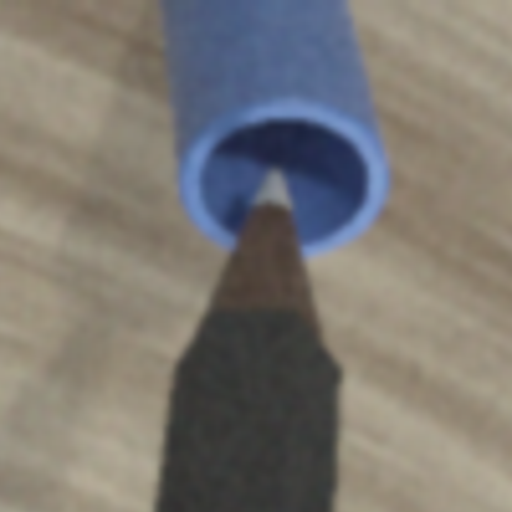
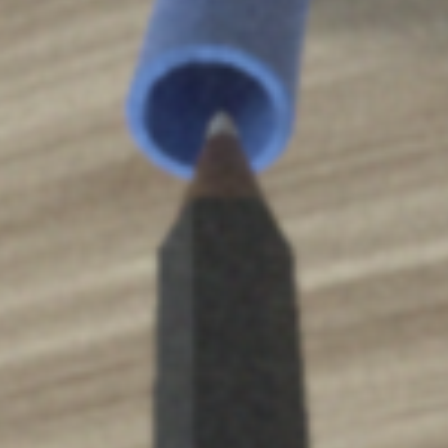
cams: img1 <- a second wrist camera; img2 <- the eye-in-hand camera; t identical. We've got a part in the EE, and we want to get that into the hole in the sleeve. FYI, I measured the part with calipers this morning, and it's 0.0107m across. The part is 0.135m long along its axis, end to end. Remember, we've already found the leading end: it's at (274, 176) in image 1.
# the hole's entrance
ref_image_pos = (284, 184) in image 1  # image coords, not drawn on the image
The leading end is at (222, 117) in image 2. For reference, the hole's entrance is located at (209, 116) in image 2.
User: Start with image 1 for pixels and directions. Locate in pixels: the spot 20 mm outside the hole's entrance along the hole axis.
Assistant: (310, 348)

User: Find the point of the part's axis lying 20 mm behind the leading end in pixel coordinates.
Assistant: (260, 330)

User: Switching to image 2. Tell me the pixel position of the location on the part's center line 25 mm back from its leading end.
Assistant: (226, 252)

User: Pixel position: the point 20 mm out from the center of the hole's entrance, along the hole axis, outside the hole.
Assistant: (185, 236)

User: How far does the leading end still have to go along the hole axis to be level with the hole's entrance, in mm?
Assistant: 0.2 mm

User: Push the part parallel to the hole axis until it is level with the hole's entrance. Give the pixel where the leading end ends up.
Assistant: (222, 116)

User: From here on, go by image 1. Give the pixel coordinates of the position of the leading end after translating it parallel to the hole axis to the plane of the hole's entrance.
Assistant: (274, 174)

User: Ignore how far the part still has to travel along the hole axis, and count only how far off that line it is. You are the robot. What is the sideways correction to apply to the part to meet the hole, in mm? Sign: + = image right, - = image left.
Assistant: +0.6 mm

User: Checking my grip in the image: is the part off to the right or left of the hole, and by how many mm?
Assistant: Left, 0.6 mm

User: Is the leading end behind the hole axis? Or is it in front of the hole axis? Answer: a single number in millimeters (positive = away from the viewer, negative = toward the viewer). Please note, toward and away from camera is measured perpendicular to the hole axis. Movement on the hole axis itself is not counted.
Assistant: -1.0

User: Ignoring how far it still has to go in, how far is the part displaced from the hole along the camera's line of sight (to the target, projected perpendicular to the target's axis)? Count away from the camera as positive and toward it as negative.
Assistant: -1.0 mm

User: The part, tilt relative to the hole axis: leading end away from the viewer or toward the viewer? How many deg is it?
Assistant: 3° away

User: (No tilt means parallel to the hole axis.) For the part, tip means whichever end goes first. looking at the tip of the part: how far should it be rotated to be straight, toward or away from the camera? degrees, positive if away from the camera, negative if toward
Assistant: -3°

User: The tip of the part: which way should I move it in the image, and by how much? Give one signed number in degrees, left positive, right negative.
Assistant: 7°

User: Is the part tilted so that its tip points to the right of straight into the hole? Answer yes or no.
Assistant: yes
